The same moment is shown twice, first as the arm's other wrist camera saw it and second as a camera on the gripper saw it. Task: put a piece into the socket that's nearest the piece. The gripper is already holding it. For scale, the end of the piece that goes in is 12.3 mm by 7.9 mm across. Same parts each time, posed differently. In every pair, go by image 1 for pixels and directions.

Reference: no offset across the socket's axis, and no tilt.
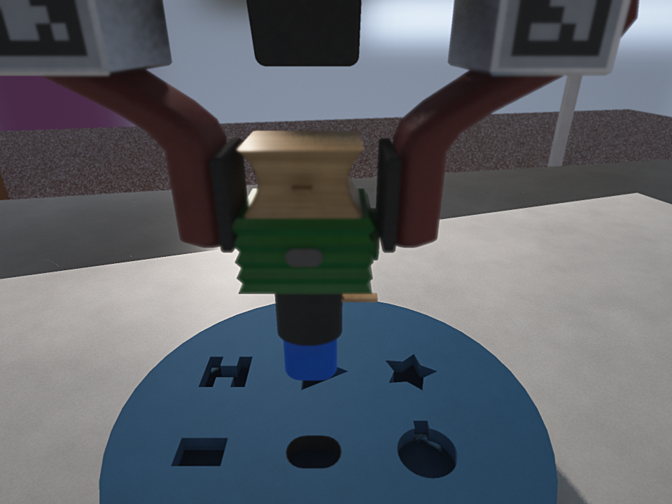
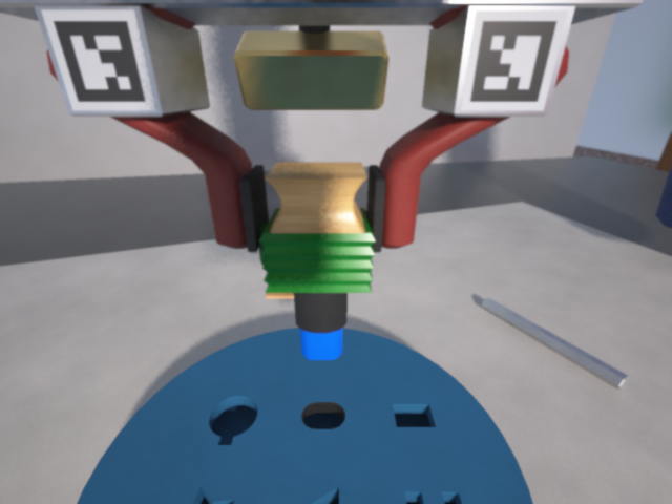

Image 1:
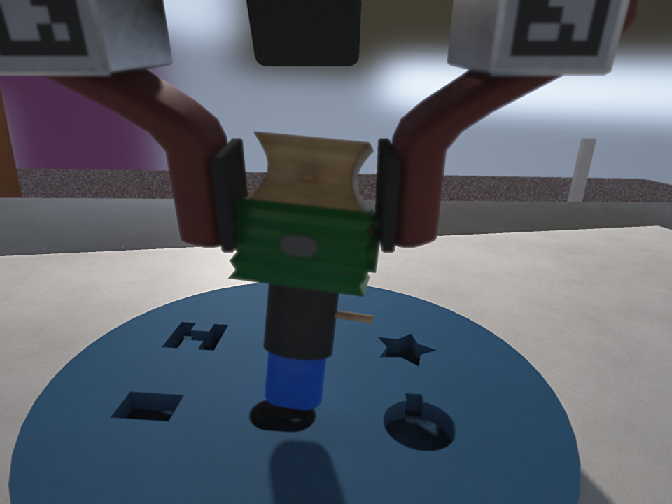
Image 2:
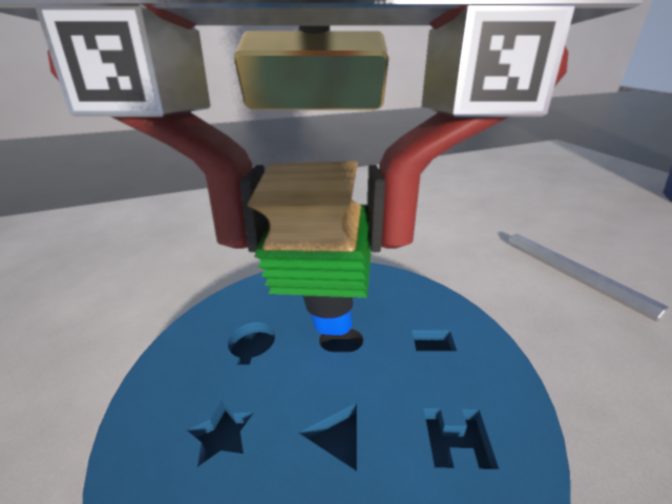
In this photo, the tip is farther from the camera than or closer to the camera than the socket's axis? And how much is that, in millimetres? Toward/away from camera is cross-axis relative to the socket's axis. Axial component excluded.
1.8 mm closer
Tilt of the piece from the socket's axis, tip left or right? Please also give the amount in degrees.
4.7 deg left
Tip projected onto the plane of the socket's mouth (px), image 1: (292, 420)
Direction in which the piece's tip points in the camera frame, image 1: [-0.11, 0.98, 0.15]

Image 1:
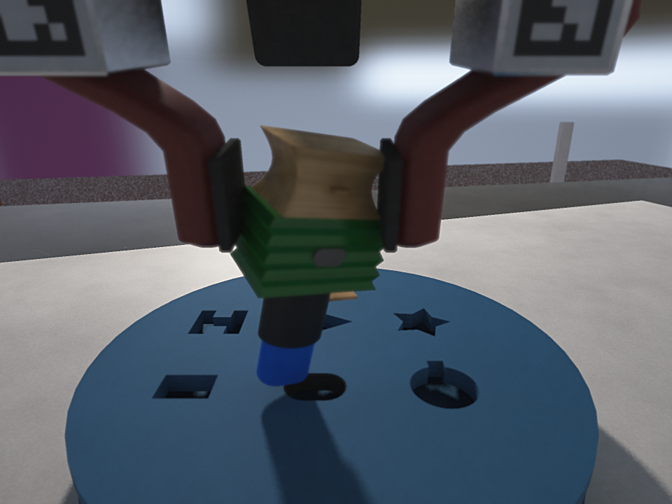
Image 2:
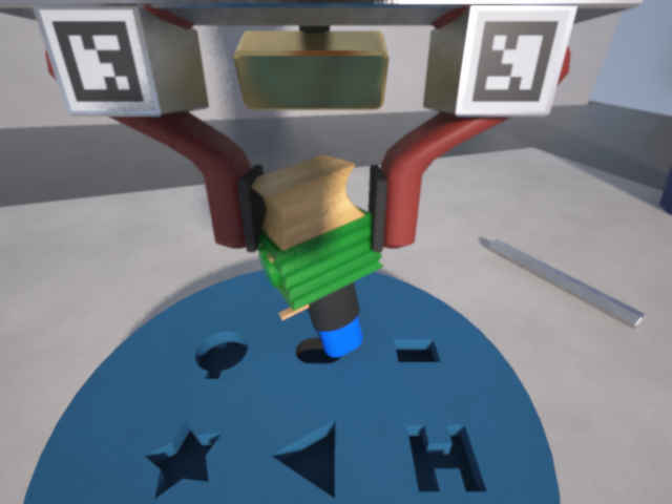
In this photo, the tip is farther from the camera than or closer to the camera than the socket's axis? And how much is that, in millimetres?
1.1 mm farther
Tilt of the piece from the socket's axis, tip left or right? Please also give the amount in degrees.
11.4 deg left
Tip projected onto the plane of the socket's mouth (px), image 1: (282, 385)
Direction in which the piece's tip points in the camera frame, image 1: [-0.20, 0.91, 0.37]

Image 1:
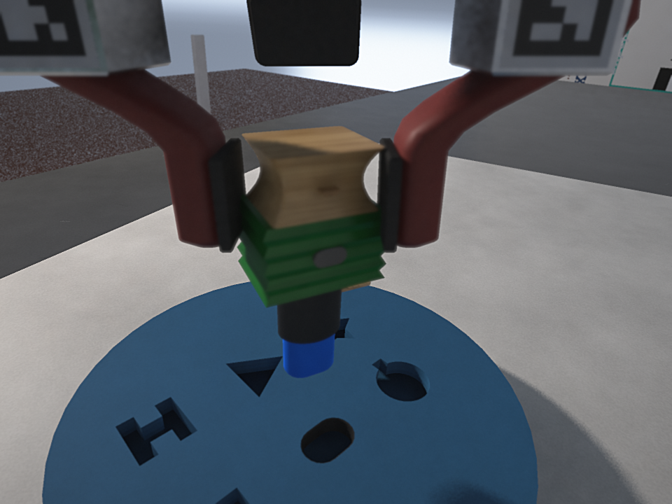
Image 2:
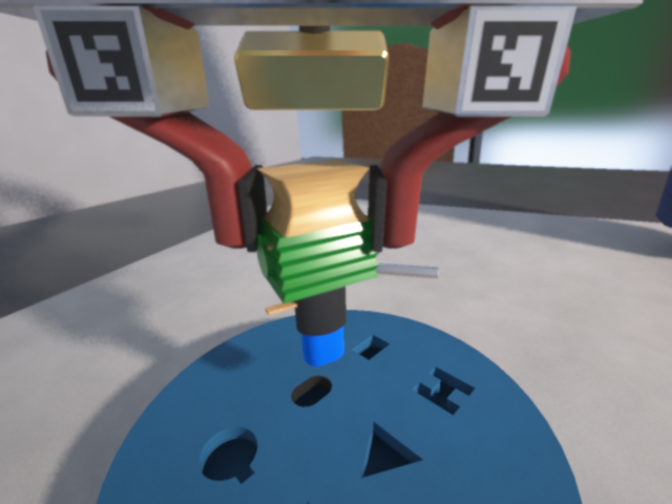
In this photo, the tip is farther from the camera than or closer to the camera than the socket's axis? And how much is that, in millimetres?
5.8 mm farther
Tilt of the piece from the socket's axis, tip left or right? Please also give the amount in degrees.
0.7 deg right
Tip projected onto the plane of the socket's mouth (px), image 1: (307, 419)
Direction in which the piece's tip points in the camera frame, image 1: [-0.04, 0.87, 0.48]
